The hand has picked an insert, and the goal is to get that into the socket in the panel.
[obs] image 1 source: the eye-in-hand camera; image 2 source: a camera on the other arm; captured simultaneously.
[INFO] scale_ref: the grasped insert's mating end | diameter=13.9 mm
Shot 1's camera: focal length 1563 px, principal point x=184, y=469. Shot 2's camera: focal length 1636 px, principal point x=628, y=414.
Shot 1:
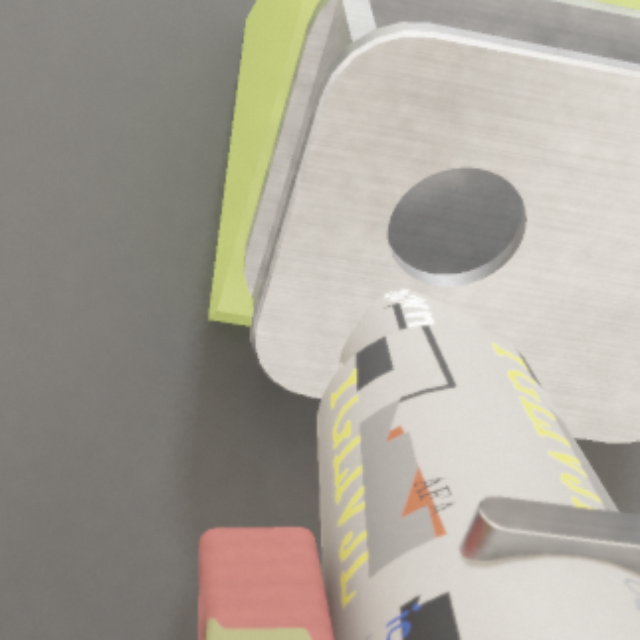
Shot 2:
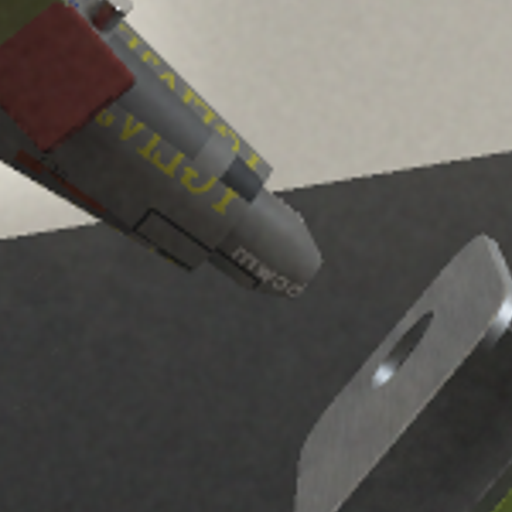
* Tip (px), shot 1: x=399, y=322
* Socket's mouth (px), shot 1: x=456, y=228
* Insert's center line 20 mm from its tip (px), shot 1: x=438, y=453
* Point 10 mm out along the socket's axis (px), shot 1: x=472, y=281
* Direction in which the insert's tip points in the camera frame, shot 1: [-0.07, -0.65, 0.75]
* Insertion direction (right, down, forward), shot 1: [-0.03, -0.65, 0.76]
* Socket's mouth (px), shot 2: x=402, y=350
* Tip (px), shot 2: x=306, y=279
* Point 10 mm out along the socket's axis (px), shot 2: x=349, y=309
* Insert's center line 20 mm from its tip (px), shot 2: x=198, y=195
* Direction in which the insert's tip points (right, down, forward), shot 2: [0.73, 0.59, 0.35]
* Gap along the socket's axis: 16.8 mm
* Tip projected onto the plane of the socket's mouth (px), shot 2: x=393, y=346
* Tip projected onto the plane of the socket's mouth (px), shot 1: x=378, y=230
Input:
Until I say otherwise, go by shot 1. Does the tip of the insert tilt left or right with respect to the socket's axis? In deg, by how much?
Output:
2.4° left
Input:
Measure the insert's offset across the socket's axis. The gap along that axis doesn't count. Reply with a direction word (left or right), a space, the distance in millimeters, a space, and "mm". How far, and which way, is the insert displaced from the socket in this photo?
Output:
left 8.0 mm
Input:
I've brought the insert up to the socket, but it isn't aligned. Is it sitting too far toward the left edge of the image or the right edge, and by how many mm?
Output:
The left edge, 8.0 mm
